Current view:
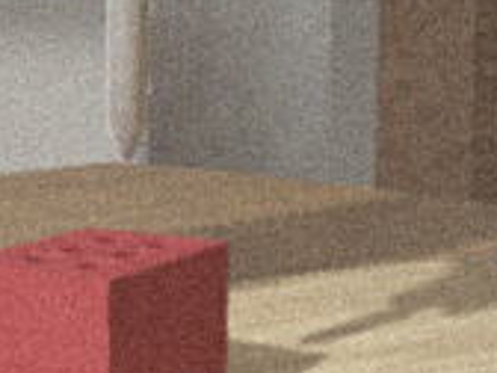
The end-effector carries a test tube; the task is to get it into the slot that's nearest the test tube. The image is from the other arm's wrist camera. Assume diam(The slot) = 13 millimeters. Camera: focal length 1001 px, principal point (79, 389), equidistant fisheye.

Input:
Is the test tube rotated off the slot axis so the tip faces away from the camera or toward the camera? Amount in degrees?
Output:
Away, 17.7°

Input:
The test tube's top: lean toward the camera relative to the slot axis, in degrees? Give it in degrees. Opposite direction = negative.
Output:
17.7

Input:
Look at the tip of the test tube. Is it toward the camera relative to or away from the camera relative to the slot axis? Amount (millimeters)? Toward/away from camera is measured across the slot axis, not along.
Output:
Hard to tell from this view: probably between 10 mm toward and 9 mm away. A closer look or another angle would help.
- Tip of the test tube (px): (127, 162)
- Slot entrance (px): (135, 253)
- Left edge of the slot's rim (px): (112, 253)
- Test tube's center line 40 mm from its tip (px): (128, 27)
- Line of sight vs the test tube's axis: 66.9°
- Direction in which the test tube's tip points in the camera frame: [0.01, 0.81, 0.59]
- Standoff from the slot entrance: 26 mm
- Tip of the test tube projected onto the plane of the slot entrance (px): (127, 251)
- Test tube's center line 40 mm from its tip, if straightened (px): (125, 22)
